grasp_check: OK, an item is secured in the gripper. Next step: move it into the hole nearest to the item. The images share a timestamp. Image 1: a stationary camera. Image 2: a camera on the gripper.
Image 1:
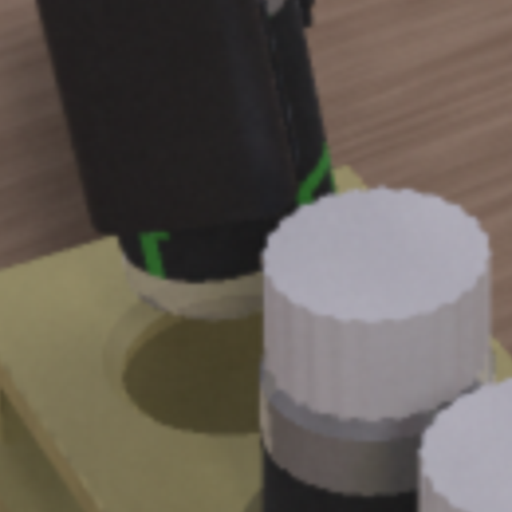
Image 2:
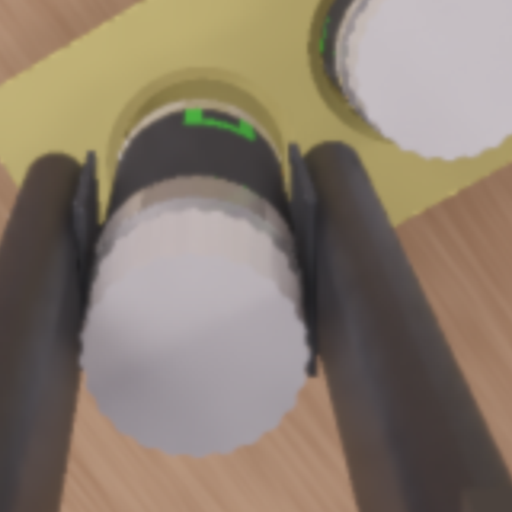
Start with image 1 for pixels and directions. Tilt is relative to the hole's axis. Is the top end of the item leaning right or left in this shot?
Left.

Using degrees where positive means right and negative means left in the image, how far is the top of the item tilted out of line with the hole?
-9°
